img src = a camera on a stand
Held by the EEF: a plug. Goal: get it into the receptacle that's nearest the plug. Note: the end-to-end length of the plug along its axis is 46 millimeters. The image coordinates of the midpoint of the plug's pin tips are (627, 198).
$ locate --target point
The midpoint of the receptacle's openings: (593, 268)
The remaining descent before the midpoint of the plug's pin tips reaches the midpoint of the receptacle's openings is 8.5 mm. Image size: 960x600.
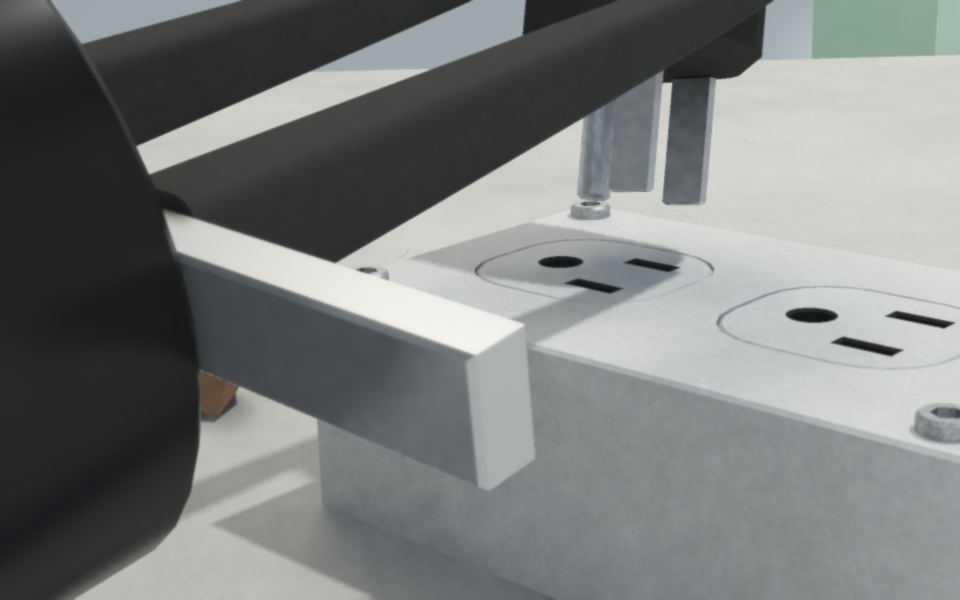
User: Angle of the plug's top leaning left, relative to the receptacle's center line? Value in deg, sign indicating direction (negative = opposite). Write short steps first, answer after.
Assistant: Leading end at (627, 198)
10 mm back along its center line: (633, 127)
If it were straight, that would be at (627, 127)
The difference has a component of 6.4 px right
At about 7.3 px/mm, that's 6.4 / 7.3 = 0.9 mm
Its top leans asin(0.9 / 10) = 5° that way, so its leading end points left
Answer: -5
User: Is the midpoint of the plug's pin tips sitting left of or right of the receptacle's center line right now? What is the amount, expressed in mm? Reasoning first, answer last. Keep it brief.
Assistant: Leading end at (627, 198), receptacle at (593, 268)
Gap along the axis ≈ 8.5 mm
Pushed straight in, it lands at (627, 257)
Its miss has a component of 33.5 px right
Scale that way ≈ 7.25 px/mm
Offset = 33.5 / 7.25 = 4.6 mm
Answer: right, 4.6 mm
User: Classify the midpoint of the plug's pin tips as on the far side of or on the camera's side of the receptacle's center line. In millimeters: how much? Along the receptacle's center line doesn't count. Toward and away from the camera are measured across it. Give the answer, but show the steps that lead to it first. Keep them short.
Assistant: Leading end at (627, 198), receptacle at (593, 268)
Gap along the axis ≈ 8.5 mm
Pushed straight in, it lands at (627, 257)
Its miss has a component of 10.9 px away from the camera
Scale that way ≈ 1.95 px/mm
Offset = 10.9 / 1.95 = 5.6 mm
Answer: far side, 5.6 mm
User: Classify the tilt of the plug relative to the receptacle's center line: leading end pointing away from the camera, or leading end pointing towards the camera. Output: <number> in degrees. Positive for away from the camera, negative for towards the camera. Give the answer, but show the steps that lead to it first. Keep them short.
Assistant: If it were straight, the plug would be seen about 77° from end-on
It's seen about 97° from end-on
Its top leans 97 - 77 = 20° away from the camera, so its leading end points towards the camera
Answer: -20
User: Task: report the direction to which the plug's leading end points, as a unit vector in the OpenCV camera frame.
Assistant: [-0.09, 1.00, -0.04]
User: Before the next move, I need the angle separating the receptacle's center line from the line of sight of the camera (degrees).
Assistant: 74°
